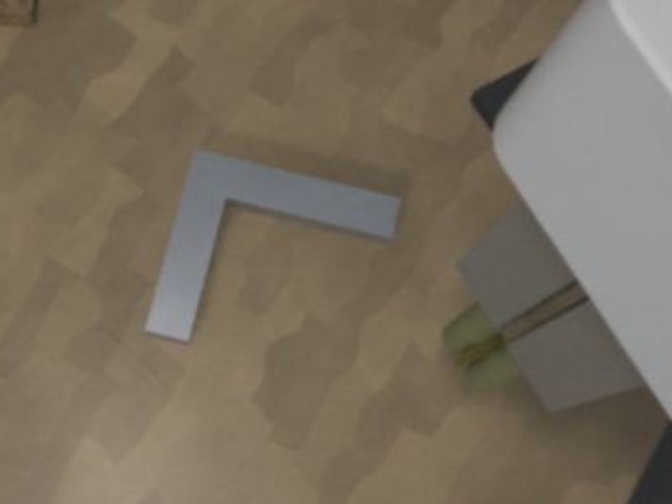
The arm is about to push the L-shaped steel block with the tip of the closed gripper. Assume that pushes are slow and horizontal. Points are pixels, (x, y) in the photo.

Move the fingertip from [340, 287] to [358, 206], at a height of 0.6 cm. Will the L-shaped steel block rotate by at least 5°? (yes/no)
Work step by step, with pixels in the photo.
In the photo, it goes mostly up.
The center of mass is at [248, 225].
The push's line passes right of the center of mass.
Pushing up, right of the center of mass, turns it counterclockwise.
Answer: yes
